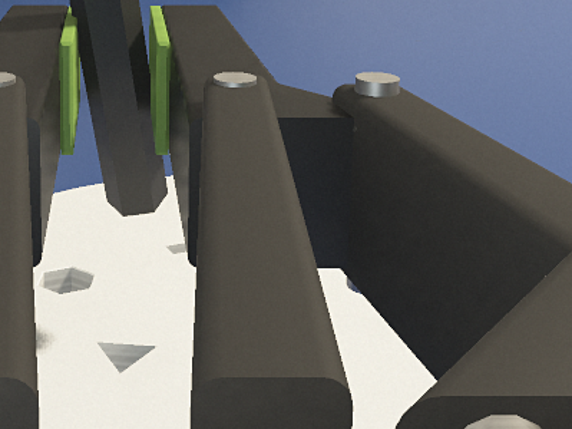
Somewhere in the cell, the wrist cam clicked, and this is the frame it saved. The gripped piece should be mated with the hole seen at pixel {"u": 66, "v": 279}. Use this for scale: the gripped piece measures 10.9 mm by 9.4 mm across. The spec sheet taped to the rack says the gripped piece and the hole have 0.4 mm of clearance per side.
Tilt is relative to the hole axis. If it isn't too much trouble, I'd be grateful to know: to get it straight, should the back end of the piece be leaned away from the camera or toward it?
Away
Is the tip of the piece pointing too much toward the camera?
No
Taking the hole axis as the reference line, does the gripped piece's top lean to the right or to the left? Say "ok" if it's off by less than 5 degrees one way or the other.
left
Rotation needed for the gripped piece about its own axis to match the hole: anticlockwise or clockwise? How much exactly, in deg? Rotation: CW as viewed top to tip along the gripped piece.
23 degrees anticlockwise
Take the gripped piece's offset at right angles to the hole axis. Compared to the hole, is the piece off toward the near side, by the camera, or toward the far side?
Toward the near side, 19.0 mm.
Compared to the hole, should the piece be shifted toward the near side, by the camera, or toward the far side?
Toward the far side, 19.0 mm.
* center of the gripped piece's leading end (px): (137, 199)
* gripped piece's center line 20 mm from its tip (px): (121, 104)
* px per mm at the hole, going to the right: 5.0
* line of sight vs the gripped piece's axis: 52 degrees
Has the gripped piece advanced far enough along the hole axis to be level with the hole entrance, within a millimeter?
no
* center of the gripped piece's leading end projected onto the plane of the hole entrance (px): (137, 327)
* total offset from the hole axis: 23.3 mm
